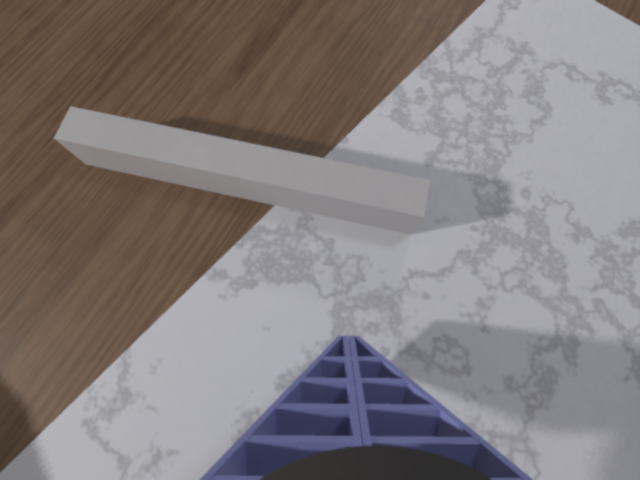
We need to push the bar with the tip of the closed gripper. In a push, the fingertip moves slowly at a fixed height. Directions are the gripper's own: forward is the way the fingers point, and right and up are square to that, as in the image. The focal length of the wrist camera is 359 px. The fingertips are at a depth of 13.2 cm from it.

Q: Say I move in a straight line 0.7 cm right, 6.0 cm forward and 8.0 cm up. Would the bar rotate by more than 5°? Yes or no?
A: Yes

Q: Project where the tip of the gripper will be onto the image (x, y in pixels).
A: (360, 124)

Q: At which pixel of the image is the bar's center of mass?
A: (243, 171)

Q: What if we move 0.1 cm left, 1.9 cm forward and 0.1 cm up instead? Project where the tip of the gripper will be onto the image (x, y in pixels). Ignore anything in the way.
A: (341, 324)

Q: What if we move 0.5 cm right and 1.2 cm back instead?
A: (365, 379)

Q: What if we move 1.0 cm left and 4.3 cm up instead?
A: (321, 245)

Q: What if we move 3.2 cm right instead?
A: (434, 357)
